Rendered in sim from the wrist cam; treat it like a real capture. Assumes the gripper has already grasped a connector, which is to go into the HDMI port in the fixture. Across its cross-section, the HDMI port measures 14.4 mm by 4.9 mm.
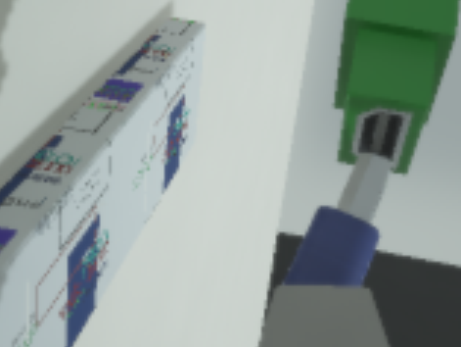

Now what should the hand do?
Swing the connector's back end 13.6° right and 6.8° towards the camera, pivoting on its leading end. Shift the connector 4.6 mm towards the camera. Then push it straight in.
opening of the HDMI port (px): [379, 138]
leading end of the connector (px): [373, 170]
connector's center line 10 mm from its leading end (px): [344, 237]
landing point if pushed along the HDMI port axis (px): [376, 153]
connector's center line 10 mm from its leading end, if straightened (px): [362, 239]
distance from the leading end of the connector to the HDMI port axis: 4.6 mm
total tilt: 15.2°
